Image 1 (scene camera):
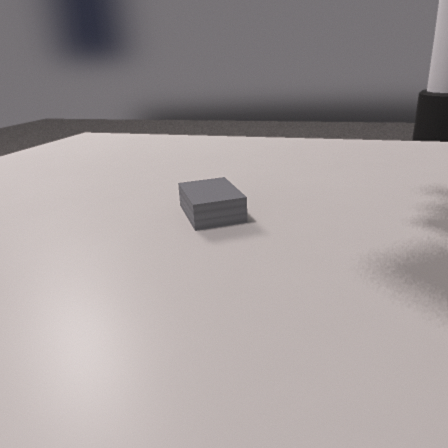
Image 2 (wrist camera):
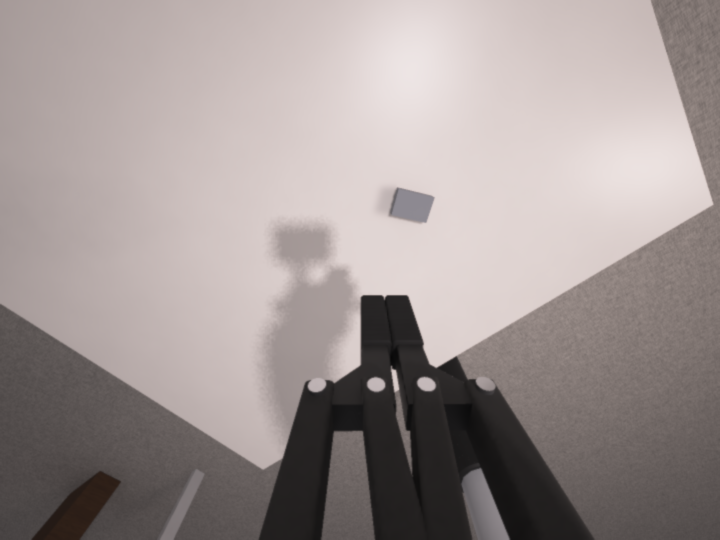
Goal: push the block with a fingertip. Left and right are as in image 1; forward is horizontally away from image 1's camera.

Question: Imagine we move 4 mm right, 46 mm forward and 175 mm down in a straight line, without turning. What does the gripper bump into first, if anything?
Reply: Nothing
